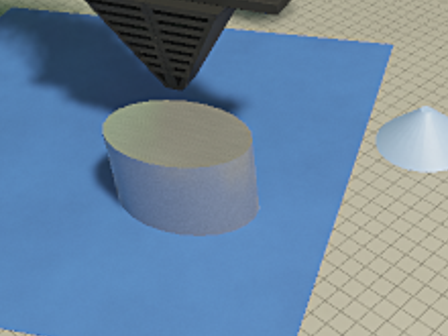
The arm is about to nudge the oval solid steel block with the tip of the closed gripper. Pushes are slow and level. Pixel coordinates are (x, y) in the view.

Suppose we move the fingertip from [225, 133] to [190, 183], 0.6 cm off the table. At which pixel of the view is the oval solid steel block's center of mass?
[182, 166]

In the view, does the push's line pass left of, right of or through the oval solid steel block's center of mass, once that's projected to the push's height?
Through it

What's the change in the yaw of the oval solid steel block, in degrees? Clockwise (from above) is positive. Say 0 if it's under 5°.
0
